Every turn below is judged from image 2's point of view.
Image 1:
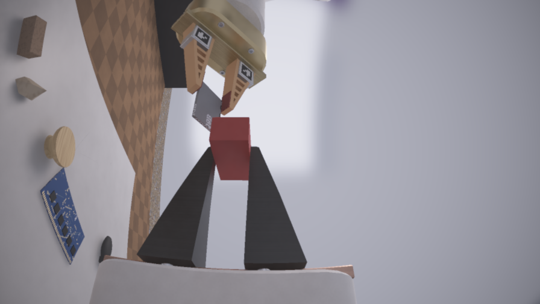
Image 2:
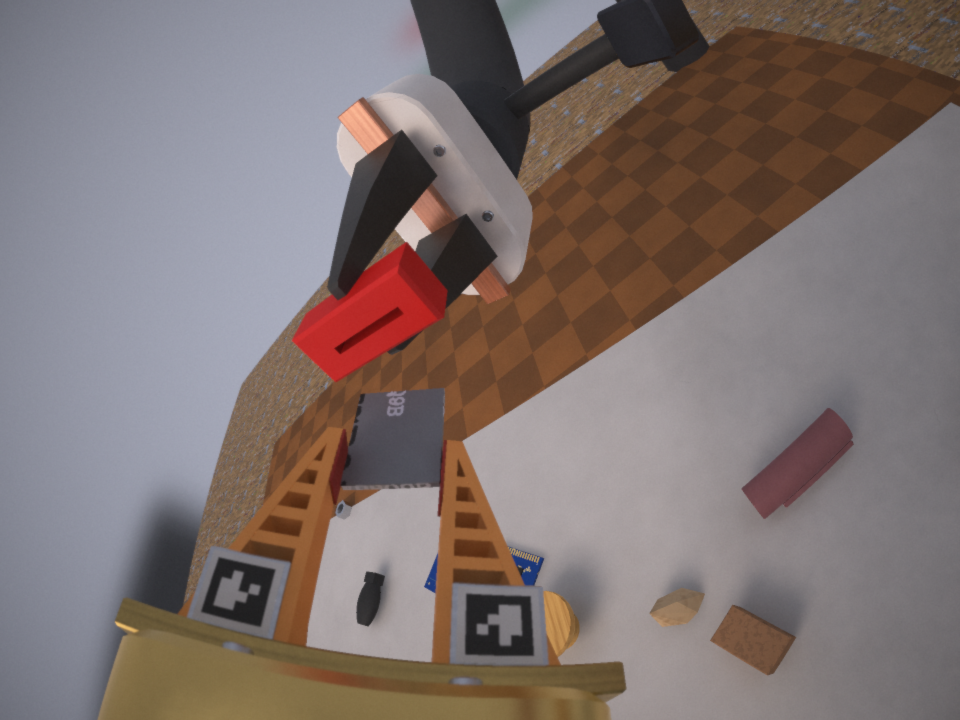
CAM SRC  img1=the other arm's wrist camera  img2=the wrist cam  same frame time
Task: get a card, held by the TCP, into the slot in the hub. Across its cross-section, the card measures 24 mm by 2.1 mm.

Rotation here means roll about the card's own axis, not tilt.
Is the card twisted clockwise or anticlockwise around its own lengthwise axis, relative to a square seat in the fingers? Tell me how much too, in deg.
12 deg anticlockwise
